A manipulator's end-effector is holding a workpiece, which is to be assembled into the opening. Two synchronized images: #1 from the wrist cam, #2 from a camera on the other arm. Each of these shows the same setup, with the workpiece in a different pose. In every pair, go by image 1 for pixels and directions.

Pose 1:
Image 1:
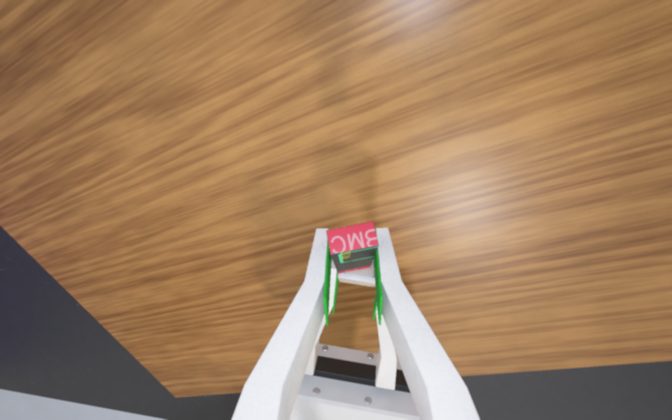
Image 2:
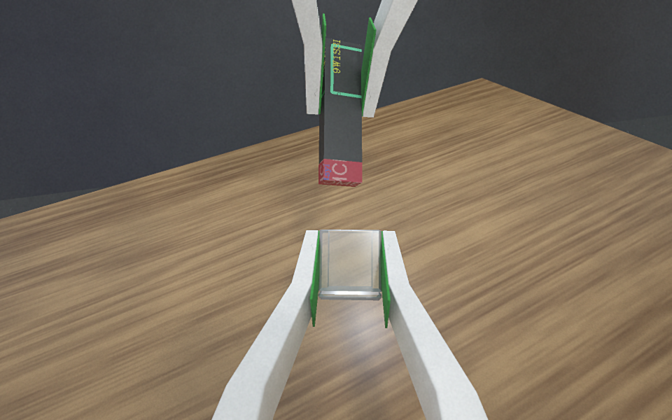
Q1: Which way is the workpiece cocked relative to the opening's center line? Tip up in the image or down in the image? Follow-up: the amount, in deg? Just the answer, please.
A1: Down, 0.5°
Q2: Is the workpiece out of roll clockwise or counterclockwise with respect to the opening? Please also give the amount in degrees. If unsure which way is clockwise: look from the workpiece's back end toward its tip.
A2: Counterclockwise, 19.4°
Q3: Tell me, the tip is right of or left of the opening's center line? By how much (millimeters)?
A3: Left, 4.3 mm
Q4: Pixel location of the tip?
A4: (352, 262)
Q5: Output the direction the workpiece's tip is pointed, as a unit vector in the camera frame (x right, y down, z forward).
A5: [0.05, 0.28, 0.96]

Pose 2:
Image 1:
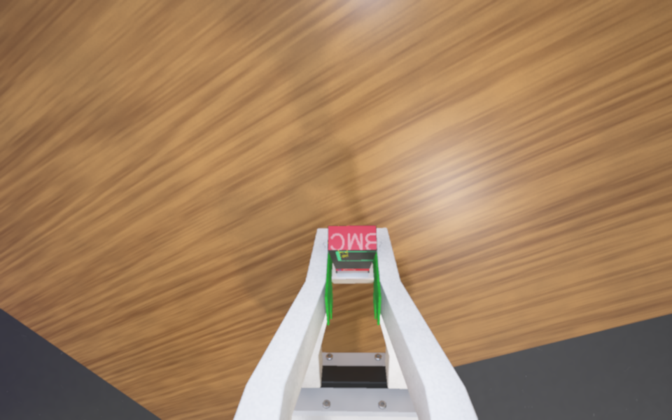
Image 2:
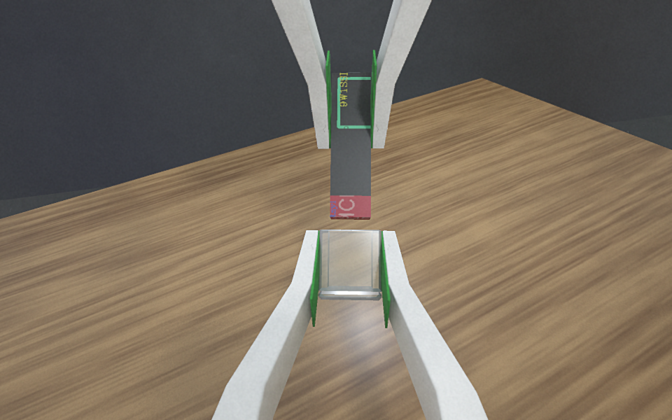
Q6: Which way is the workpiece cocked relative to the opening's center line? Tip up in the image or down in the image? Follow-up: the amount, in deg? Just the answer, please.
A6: 0.0°
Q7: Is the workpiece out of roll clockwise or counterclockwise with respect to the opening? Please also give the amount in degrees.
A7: 0.0°
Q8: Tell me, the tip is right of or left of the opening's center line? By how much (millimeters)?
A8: 0.0 mm
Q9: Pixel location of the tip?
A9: (352, 262)
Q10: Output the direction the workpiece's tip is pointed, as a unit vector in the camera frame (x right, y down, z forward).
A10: [0.05, 0.28, 0.96]

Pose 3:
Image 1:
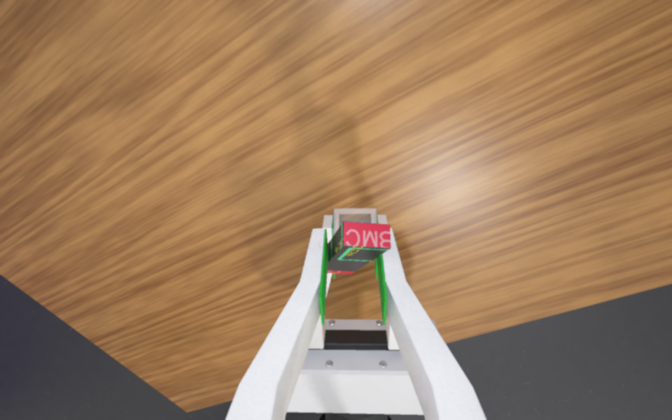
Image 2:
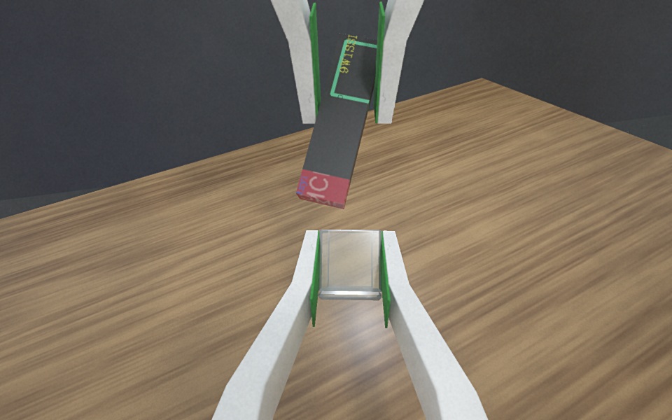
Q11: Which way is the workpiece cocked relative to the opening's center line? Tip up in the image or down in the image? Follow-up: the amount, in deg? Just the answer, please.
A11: Down, 2.3°
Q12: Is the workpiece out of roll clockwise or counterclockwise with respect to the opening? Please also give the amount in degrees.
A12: Clockwise, 0.6°
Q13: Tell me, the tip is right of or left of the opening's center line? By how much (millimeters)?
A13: Left, 10.2 mm
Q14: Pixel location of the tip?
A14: (335, 265)
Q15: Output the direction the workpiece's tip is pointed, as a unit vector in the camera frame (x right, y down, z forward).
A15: [-0.18, 0.31, 0.93]

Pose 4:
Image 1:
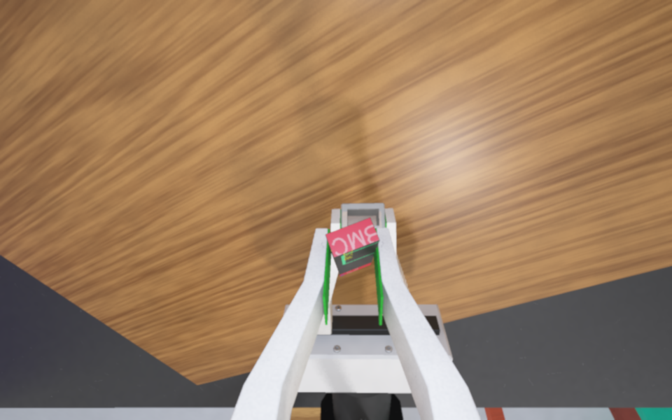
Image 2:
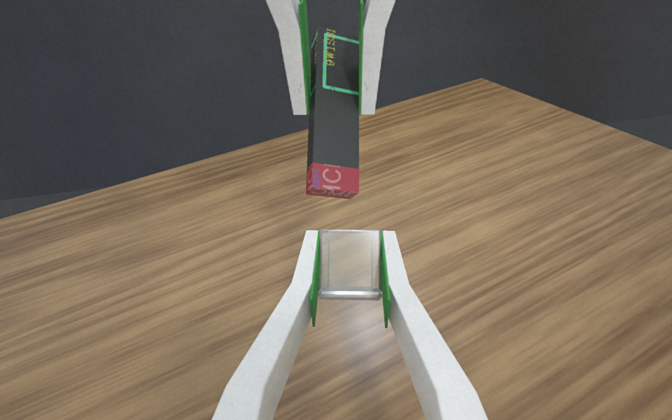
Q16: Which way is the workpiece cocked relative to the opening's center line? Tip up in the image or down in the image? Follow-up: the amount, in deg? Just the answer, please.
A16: Down, 5.3°
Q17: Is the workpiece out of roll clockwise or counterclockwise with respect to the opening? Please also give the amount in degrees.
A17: Counterclockwise, 20.6°
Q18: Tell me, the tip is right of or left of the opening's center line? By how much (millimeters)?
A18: Left, 6.1 mm
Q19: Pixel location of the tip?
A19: (352, 262)
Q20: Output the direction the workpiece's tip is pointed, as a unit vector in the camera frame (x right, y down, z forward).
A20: [0.04, 0.29, 0.96]

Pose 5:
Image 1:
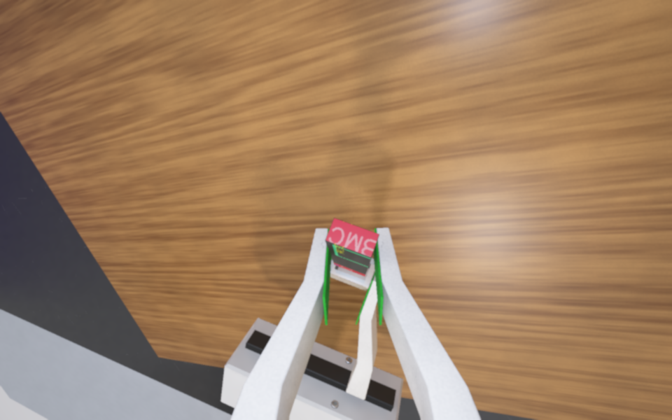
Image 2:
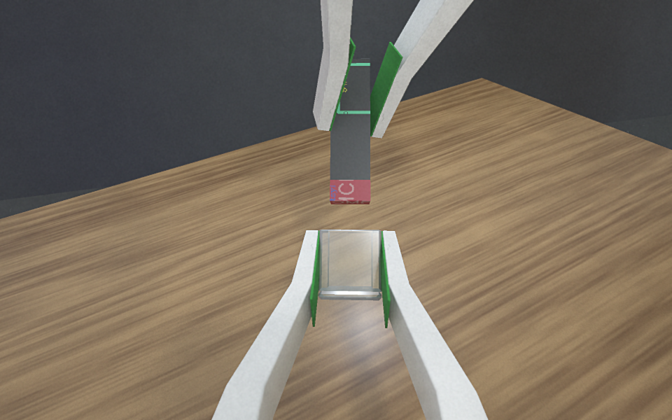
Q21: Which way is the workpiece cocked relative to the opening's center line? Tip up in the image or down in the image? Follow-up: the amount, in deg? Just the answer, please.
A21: Down, 0.2°
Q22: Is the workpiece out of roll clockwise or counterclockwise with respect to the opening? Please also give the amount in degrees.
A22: 0.0°
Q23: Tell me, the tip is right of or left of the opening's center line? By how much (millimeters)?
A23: Left, 0.1 mm
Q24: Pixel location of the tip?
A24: (352, 262)
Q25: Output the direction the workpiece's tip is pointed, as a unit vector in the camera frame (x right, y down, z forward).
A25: [0.05, 0.28, 0.96]

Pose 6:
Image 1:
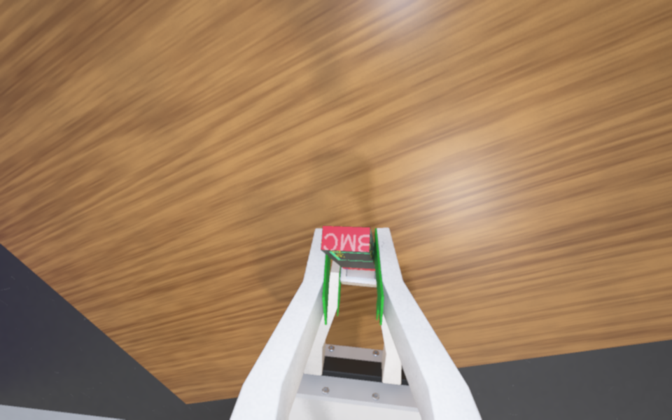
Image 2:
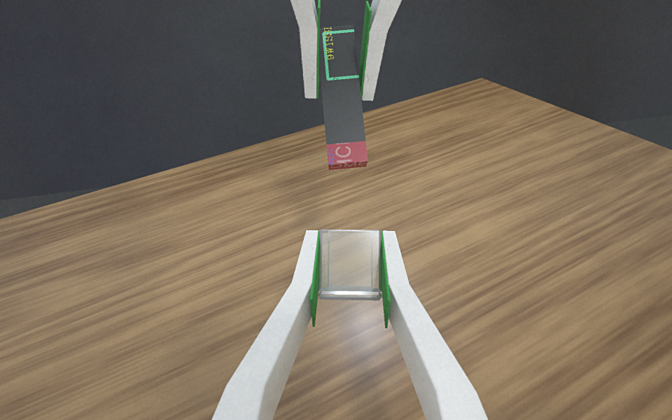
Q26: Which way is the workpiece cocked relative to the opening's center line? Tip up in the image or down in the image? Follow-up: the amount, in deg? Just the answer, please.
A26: Down, 0.5°
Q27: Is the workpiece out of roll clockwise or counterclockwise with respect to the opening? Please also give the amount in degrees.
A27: Counterclockwise, 1.6°
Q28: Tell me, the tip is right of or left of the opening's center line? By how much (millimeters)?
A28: Left, 1.1 mm
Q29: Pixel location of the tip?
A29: (360, 261)
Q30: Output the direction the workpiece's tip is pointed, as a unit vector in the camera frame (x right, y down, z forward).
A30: [0.15, 0.27, 0.95]
